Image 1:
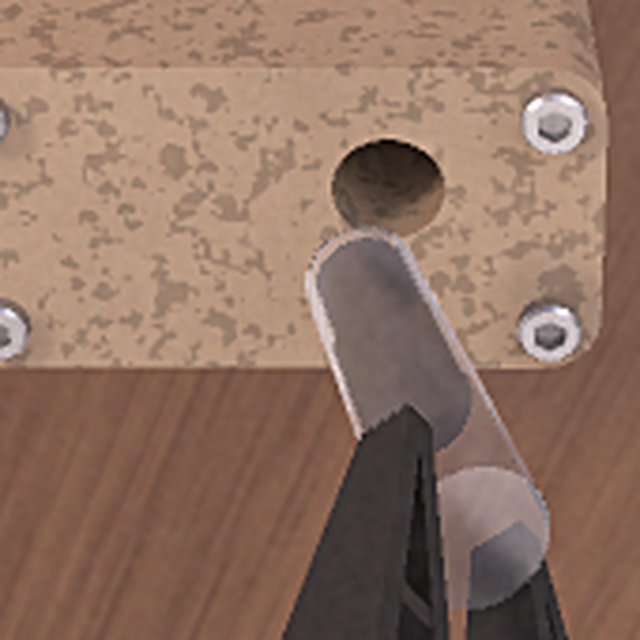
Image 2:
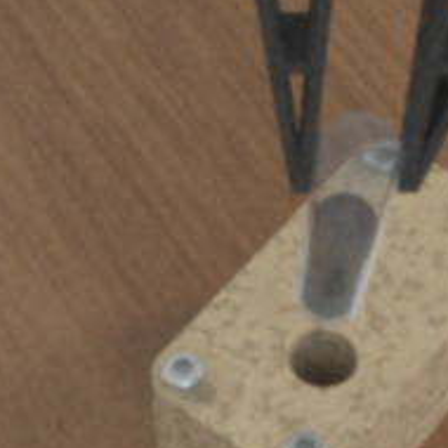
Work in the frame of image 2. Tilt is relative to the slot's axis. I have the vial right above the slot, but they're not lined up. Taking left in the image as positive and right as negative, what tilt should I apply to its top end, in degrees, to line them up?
2°
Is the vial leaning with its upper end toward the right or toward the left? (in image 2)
Its upper end is leaning toward the right.
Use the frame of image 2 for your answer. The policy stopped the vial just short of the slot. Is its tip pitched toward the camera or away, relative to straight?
Its tip is pitched away from the camera.
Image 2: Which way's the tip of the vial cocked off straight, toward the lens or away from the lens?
Away
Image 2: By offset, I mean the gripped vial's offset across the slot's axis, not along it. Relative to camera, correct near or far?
Near
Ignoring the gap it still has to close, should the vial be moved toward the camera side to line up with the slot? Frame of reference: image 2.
Yes
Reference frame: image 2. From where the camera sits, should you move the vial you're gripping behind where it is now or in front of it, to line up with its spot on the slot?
In front
